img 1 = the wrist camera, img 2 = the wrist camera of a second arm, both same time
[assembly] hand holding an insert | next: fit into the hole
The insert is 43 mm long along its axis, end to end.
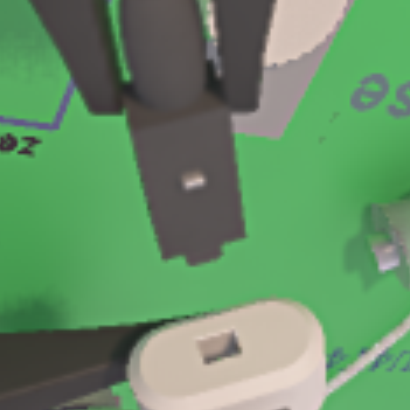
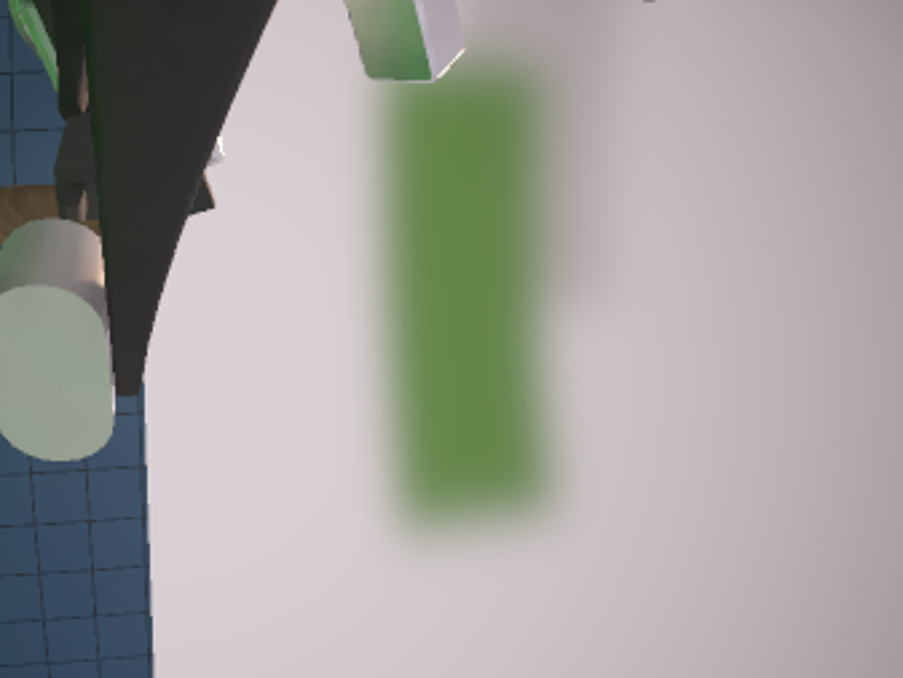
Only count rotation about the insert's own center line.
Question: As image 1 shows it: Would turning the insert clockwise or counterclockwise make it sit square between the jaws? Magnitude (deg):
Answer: clockwise, 18°
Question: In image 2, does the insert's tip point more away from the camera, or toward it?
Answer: toward
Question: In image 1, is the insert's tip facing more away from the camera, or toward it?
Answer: away
